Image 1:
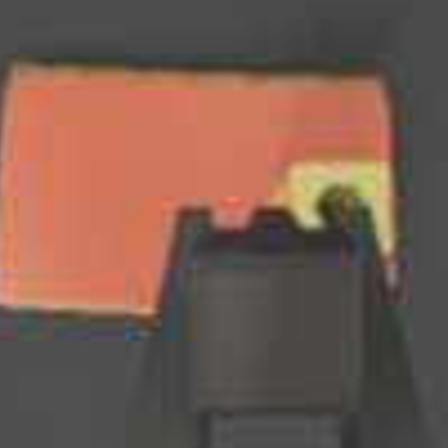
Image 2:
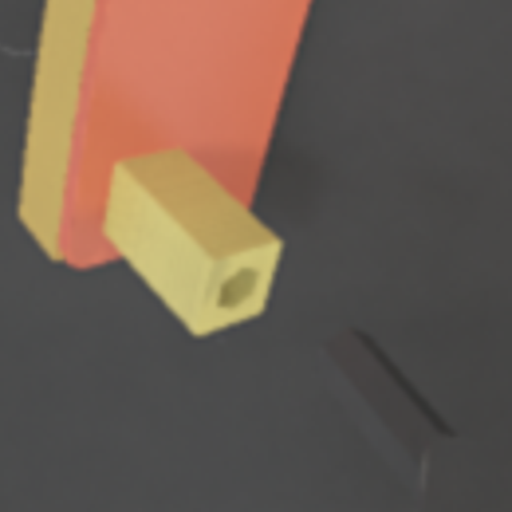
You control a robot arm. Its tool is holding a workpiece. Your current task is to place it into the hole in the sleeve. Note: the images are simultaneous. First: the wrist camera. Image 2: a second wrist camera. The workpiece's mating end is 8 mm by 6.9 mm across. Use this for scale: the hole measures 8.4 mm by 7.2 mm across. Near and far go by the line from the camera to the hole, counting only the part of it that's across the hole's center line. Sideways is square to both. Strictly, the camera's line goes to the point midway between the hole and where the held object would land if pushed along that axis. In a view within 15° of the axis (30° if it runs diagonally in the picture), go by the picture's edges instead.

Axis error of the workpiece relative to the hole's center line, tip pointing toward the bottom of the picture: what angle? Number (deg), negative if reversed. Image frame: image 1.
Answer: -14.6
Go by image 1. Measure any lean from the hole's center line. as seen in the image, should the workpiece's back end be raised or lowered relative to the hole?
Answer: it should be raised.
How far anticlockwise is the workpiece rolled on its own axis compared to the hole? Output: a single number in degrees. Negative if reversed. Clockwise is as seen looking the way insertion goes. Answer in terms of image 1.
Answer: +0.9
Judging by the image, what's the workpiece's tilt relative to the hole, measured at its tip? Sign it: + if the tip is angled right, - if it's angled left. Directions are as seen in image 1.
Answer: 5.8°
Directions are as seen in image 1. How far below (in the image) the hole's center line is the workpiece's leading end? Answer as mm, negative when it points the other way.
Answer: +7.2
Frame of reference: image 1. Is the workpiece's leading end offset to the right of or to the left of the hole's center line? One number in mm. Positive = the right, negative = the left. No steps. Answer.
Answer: -12.7
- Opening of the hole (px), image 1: (341, 208)
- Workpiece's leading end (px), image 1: (273, 234)
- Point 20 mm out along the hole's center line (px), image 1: (368, 183)
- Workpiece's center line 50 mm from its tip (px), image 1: (276, 320)
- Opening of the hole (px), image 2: (238, 288)
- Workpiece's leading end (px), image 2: (342, 352)
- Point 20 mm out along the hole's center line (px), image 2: (327, 375)
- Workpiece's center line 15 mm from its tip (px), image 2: (409, 434)
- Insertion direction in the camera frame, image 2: [-0.72, -0.55, 0.42]
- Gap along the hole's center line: 25.8 mm
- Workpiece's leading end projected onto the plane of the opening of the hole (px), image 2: (216, 231)
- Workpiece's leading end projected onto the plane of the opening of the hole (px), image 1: (253, 257)
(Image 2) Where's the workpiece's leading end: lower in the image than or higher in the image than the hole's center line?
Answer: Higher
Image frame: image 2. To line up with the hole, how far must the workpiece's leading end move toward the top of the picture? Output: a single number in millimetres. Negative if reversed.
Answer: -3.5
